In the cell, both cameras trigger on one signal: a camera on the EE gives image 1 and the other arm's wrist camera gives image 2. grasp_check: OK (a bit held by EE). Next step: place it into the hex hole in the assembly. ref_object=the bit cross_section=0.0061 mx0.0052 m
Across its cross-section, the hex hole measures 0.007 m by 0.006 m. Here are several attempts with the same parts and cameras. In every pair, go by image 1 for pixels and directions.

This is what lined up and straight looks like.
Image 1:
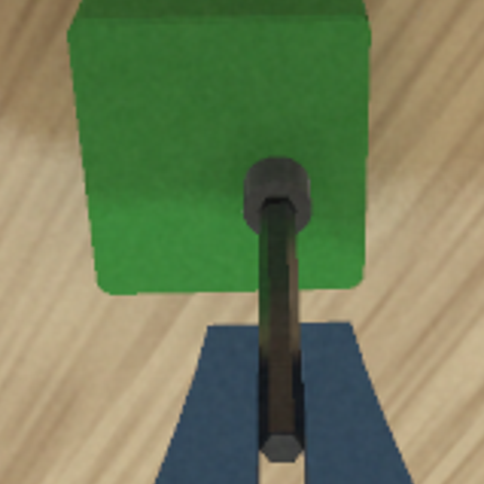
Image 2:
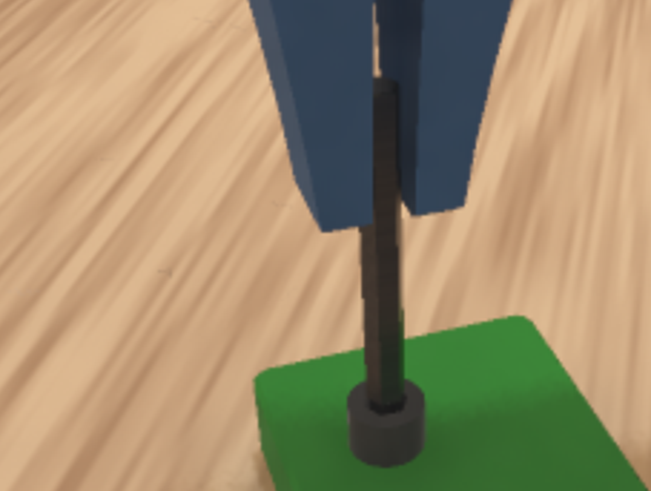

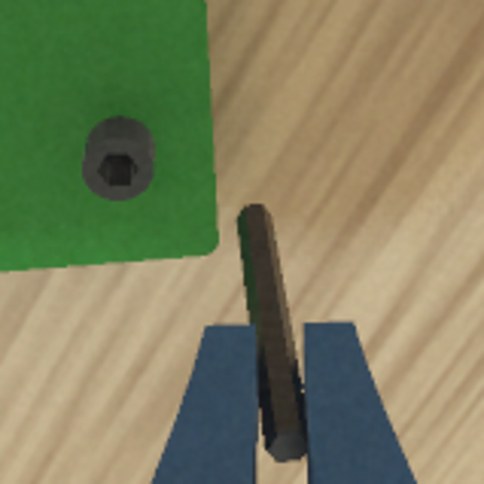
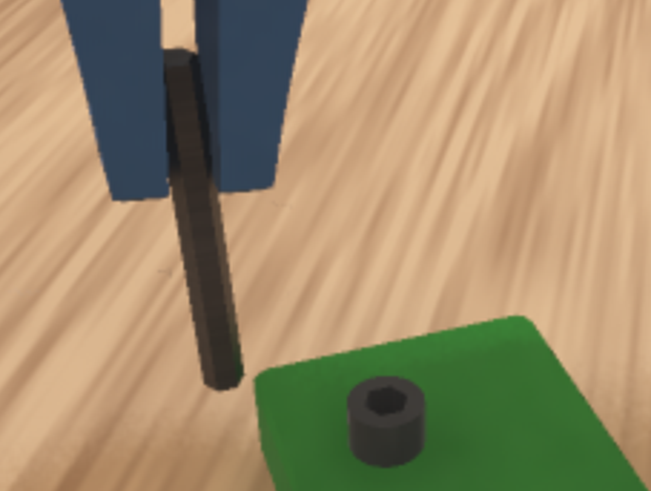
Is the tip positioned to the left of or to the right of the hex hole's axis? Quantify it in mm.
Right, 22 mm

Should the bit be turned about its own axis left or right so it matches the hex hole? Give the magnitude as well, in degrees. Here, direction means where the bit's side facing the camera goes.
0°

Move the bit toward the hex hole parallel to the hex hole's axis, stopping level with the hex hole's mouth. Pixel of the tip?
[252, 207]

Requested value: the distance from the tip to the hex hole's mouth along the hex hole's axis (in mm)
3 mm

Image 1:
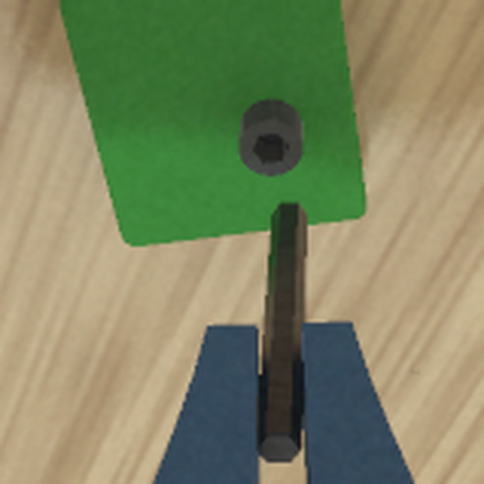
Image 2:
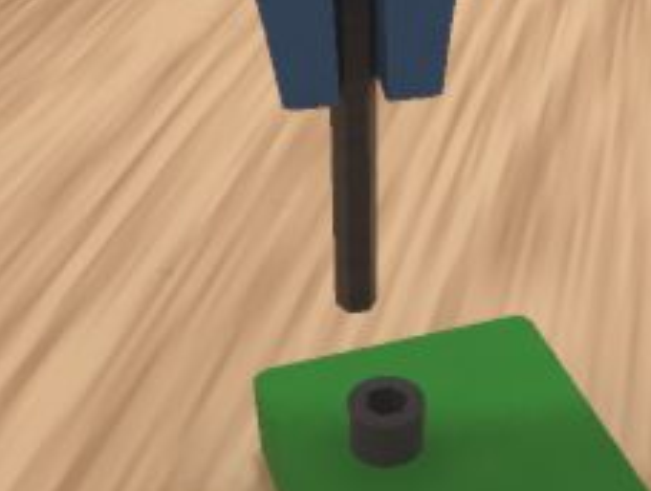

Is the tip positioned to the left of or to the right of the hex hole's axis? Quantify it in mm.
Right, 3 mm

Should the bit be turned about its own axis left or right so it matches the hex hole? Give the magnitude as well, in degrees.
Left, 8°

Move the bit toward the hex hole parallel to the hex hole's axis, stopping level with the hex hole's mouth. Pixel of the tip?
[289, 162]

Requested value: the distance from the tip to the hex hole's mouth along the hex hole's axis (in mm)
17 mm

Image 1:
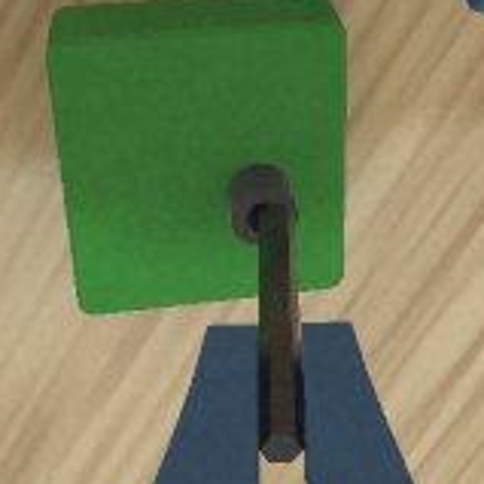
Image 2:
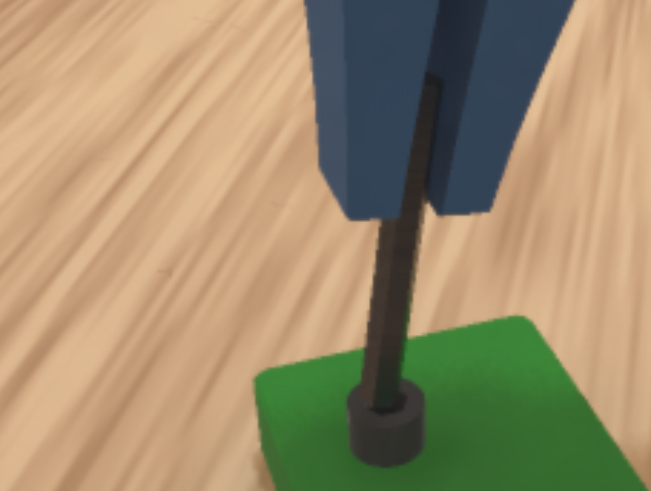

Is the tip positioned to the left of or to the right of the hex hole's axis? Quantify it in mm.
Right, 2 mm

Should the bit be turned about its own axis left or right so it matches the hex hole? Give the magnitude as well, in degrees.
Left, 6°

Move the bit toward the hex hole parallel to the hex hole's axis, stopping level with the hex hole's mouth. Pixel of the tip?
[274, 206]

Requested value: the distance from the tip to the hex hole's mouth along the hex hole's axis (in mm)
3 mm
